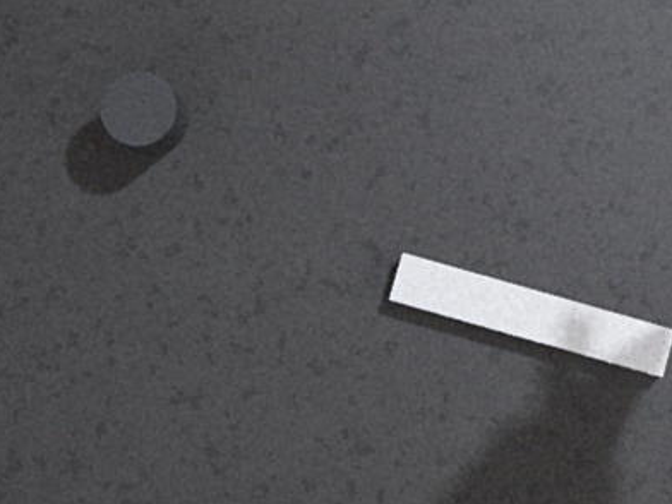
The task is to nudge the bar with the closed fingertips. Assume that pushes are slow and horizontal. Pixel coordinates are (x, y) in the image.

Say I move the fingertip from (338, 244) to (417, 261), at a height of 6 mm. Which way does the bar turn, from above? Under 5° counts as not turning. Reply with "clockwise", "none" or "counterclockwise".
none
